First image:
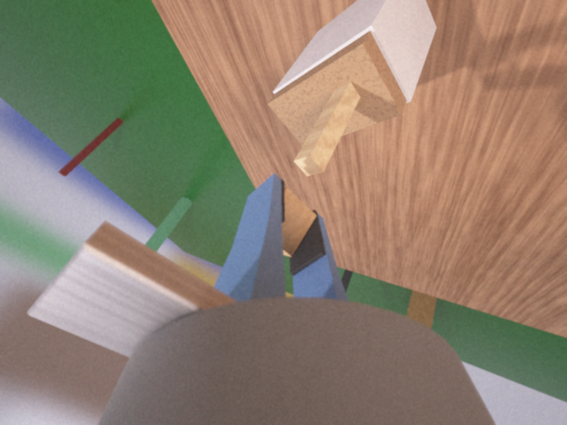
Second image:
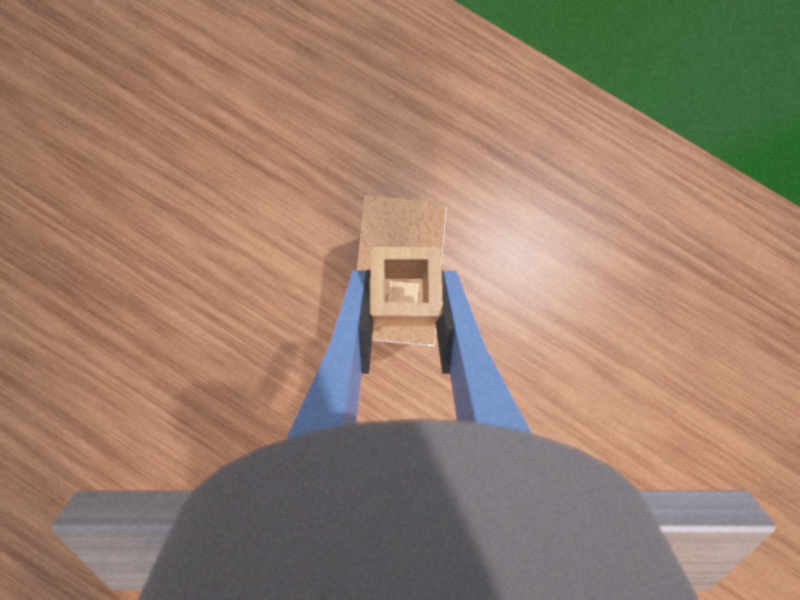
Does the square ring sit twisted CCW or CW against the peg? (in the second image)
It sits twisted 5° CCW.
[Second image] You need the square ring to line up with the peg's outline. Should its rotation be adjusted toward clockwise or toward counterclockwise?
It should be adjusted toward clockwise.
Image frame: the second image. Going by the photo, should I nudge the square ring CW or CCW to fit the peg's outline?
Nudge it 5° CW.
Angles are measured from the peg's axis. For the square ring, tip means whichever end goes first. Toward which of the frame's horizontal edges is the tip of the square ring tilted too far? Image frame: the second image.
Toward the bottom edge
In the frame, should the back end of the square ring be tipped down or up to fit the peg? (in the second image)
down
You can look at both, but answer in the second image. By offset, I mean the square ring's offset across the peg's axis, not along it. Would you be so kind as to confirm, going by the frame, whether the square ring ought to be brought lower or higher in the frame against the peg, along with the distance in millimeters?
Higher, 1.3 mm
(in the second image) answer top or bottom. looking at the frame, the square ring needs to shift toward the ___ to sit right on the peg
top
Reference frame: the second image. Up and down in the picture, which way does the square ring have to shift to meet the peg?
Up
